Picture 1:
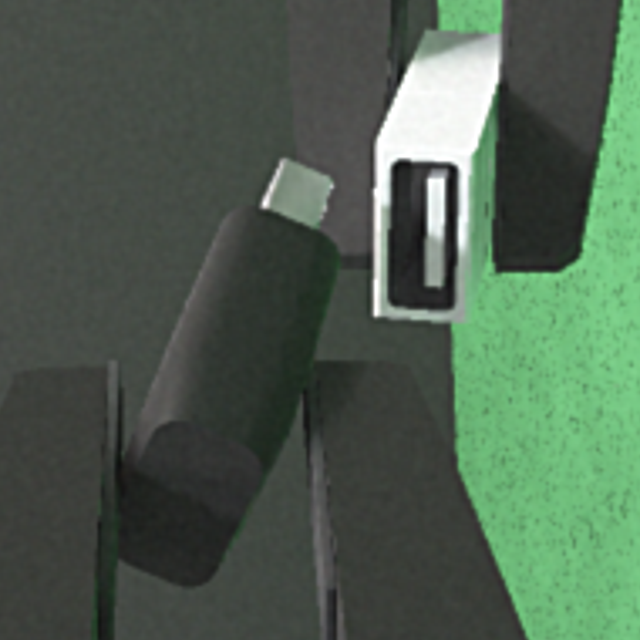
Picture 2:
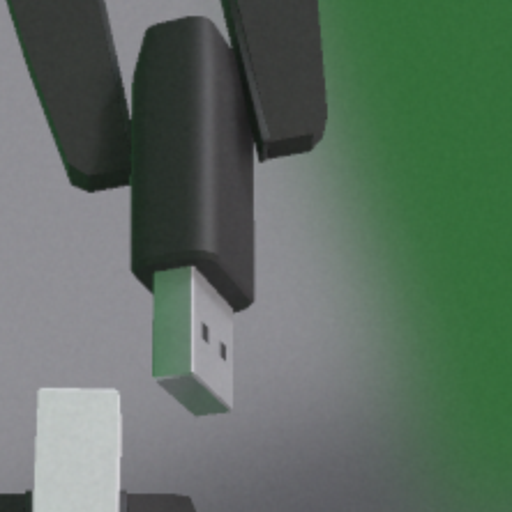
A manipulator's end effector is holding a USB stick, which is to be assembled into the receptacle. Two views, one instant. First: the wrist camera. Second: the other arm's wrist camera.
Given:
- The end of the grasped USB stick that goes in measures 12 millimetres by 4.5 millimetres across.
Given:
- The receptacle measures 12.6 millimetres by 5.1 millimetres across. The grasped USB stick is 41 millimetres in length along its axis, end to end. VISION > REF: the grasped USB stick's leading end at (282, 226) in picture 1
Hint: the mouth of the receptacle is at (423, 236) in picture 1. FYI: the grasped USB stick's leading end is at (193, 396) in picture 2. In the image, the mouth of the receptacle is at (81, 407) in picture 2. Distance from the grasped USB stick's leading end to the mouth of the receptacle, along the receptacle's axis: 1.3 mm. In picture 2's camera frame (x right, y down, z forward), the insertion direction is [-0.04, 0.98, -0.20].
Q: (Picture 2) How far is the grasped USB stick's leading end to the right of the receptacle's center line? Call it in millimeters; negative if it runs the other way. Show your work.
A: Tip at (193, 396), receptacle at (81, 407)
Gap along the axis ≈ 1.3 mm
Pushed straight in, it lands at (193, 408)
Its miss has a component of 111.7 px to the right
Scale that way ≈ 9.75 px/mm
Offset = 111.7 / 9.75 = 11.5 mm
Answer: 11.5
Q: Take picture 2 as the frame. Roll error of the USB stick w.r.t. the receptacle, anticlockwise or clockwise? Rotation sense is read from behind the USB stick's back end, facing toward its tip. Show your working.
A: Across its tip, its midline runs from (173, 399) to (214, 393)
Matched to the receptacle, that would run from (171, 396) to (215, 396)
So it's rolled about 23° clockwise
Answer: Clockwise
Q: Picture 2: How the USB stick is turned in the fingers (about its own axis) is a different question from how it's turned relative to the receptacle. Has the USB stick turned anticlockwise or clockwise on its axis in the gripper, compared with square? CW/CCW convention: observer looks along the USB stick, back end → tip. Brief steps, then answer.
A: Across its tip, its midline runs from (173, 399) to (214, 393)
Square in the fingers, that would run from (171, 396) to (215, 396)
So it's rolled about 22° clockwise
Answer: Clockwise
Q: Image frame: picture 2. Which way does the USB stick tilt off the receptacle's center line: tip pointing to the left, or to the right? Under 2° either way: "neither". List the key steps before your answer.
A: Tip at (193, 396)
30 mm back along its center line: (193, 137)
If it were straight, that would be at (199, 124)
The difference has a component of 5.1 px to the left
At about 9.35 px/mm, that's 5.1 / 9.35 = 0.5 mm
Its back end leans asin(0.5 / 30) = 1° that way, so its tip points to the right
Answer: neither
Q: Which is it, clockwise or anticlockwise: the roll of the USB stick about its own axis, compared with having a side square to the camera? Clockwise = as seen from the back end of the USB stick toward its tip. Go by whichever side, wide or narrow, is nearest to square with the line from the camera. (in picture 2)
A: Clockwise
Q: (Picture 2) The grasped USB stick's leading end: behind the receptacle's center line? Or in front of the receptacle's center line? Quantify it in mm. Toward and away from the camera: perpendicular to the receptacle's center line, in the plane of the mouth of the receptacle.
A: In front, 0.6 mm
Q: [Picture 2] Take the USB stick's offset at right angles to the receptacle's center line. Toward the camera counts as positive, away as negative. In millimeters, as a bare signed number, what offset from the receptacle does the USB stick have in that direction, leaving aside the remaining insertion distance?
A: 0.6
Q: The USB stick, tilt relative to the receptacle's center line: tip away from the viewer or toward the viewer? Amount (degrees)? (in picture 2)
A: Toward, 6°
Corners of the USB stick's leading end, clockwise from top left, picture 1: (283, 156), (335, 178), (280, 293), (231, 272)
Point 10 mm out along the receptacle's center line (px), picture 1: (406, 284)
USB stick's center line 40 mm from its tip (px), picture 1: (185, 499)
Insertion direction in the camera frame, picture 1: [0.19, -0.39, 0.90]
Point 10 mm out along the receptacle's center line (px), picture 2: (85, 314)
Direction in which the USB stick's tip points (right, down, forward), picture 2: [-0.02, 0.96, -0.29]
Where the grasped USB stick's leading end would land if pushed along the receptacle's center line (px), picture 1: (285, 220)
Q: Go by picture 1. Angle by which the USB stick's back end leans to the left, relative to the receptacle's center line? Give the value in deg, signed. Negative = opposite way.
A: -3
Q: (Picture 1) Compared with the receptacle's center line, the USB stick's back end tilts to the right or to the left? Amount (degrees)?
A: Right, 3°
